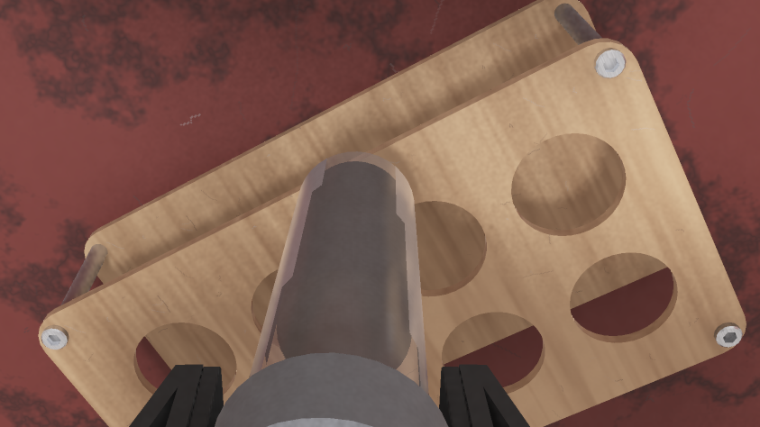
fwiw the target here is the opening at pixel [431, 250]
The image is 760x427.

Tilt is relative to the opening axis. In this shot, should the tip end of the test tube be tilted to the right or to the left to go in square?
It should be tilted to the left.
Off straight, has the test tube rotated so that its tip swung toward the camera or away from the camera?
Away from the camera
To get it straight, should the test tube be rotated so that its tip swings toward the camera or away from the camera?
Toward the camera
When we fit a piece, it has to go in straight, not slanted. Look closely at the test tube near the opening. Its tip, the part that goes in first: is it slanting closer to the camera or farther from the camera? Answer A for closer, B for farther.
B
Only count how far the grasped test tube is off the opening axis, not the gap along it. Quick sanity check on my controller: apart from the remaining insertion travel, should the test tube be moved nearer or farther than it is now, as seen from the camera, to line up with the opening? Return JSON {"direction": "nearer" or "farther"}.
{"direction": "farther"}
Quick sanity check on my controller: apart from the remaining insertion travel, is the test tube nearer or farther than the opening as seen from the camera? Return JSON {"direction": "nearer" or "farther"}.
{"direction": "nearer"}
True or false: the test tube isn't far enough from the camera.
True
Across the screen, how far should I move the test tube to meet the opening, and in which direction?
15.6 mm to the right
